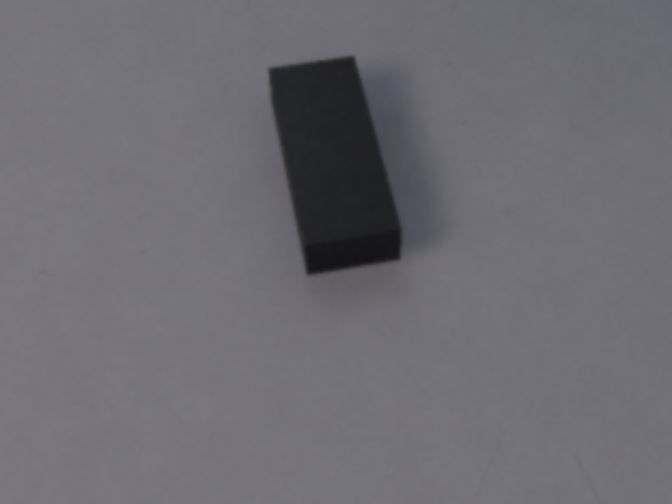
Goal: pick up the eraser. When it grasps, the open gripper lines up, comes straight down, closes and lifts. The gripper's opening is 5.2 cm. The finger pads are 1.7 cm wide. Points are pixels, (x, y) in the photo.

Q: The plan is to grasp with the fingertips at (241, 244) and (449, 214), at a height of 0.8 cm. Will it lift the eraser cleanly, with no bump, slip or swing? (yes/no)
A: yes
